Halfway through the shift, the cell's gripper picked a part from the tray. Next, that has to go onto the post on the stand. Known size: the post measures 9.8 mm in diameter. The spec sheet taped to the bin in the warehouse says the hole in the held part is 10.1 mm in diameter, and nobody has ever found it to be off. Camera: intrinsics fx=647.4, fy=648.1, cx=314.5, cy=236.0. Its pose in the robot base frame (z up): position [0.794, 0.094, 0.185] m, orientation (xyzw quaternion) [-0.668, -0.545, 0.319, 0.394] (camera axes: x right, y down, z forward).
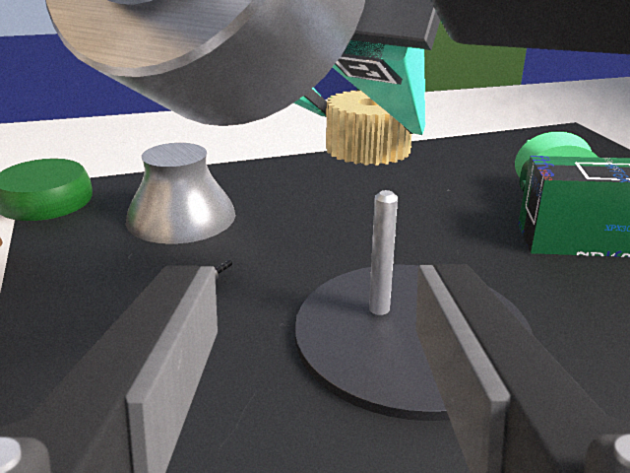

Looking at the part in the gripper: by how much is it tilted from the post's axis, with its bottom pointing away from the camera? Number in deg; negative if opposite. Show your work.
If it were straight, the part would be seen about 69° from end-on
It's seen about 70° from end-on
Its tail end leans 70 - 69 = 1° away from the camera, so its bottom points toward the camera
So: -1
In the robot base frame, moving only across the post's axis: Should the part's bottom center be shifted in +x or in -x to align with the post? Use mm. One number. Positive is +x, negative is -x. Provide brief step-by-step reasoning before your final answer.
Move right ≈ 8.9 mm, along [0.30, 0.95, 0.00]
Move away from the camera ≈ -7.7 mm, along [-0.95, 0.30, 0.00]
x: 8.9 × 0.3 + -7.7 × -0.95 = 10.0 mm
So: 10.0
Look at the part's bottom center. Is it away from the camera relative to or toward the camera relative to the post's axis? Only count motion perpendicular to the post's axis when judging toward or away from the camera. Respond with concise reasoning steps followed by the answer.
Bottom at [367, 149], post at [386, 193]
Gap along the axis ≈ 16.6 mm
Pushed straight on, it lands at [366, 184]
Its miss has a component of 7.5 px away from the camera
Scale that way ≈ 0.97 px/mm
Offset = 7.5 / 0.97 = 7.7 mm
So: away
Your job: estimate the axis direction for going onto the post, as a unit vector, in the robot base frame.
[0.00, 0.00, -1.00]
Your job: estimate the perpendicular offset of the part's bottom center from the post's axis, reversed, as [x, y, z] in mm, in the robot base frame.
[10.0, 6.1, 0.0]
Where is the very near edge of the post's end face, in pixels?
[386, 196]
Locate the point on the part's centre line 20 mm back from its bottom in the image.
[370, 103]
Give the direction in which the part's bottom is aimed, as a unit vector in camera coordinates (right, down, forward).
[-0.01, 0.88, 0.47]
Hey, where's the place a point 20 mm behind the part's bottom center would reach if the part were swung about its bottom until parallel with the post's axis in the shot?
[369, 103]
